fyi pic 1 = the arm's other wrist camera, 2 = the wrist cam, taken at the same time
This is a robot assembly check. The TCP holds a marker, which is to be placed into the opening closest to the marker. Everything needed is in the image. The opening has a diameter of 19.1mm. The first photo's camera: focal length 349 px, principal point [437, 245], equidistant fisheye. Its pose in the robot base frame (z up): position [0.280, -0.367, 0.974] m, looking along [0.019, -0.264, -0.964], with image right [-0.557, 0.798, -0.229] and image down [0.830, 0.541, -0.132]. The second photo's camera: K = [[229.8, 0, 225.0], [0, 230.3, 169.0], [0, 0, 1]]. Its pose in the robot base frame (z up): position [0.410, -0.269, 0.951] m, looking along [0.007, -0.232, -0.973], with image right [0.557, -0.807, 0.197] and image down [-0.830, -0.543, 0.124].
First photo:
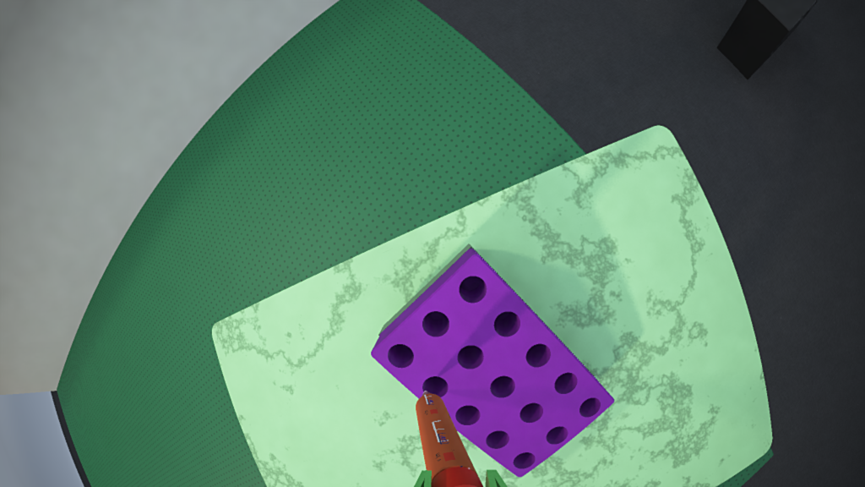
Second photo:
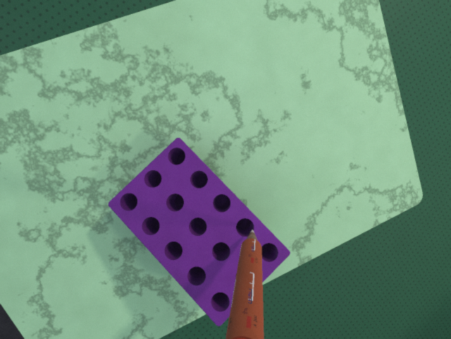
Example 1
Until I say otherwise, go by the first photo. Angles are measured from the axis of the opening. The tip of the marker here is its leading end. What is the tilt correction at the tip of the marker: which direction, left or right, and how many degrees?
Right, 6°
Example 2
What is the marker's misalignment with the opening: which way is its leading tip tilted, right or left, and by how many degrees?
Left, 6 degrees
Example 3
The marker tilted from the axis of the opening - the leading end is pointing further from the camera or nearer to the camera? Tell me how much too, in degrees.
14° further
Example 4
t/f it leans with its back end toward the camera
true
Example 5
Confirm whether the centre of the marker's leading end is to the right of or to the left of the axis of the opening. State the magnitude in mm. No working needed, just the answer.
7 mm left
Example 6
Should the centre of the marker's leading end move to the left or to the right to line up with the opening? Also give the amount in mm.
7 mm right
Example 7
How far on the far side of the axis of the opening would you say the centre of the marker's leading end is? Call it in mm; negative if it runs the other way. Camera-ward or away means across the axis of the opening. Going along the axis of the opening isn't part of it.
-1
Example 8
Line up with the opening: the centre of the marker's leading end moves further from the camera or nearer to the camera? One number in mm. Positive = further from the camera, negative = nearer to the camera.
1
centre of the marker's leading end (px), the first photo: [425, 391]
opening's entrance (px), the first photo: [435, 387]
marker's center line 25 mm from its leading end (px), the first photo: [428, 401]
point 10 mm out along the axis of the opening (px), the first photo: [434, 394]
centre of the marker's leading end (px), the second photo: [252, 230]
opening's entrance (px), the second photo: [245, 227]
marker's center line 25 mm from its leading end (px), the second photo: [251, 241]
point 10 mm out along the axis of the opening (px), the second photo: [245, 229]
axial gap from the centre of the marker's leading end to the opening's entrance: 10 mm
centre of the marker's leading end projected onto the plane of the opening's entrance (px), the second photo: [251, 229]
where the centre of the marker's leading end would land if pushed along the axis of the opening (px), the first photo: [426, 385]
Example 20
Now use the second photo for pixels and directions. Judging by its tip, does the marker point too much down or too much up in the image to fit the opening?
up
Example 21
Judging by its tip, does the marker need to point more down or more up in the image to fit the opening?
down
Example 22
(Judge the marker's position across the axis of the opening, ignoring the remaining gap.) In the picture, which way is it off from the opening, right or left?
right
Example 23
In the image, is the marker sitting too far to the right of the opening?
Yes
